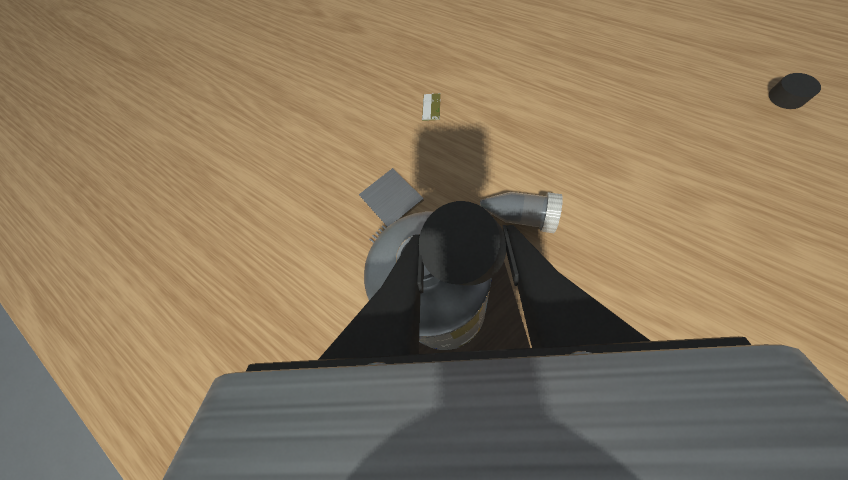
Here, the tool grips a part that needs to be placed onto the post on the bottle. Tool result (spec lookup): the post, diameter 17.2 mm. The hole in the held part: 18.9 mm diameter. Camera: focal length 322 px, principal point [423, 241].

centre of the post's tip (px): [420, 256]
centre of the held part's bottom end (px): [468, 247]
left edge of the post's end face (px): [396, 262]
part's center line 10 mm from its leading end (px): [459, 242]
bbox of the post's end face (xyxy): [395, 233, 445, 280]

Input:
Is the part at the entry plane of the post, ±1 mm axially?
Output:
no
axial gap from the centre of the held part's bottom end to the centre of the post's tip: 7.9 mm
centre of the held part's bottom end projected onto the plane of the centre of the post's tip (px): [468, 256]

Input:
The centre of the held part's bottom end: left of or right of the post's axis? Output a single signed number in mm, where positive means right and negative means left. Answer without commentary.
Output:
16.0

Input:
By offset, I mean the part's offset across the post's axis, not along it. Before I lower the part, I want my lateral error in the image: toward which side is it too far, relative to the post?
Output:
The right.

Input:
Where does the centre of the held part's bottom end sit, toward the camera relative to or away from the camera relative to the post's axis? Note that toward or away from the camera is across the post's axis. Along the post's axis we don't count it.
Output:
toward

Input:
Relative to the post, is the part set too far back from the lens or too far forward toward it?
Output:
Too far forward toward the lens, 4.1 mm.

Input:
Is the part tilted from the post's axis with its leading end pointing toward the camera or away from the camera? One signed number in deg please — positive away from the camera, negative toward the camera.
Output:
8

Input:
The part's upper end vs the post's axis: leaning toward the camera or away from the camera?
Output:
toward

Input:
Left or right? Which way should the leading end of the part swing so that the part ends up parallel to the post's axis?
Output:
left
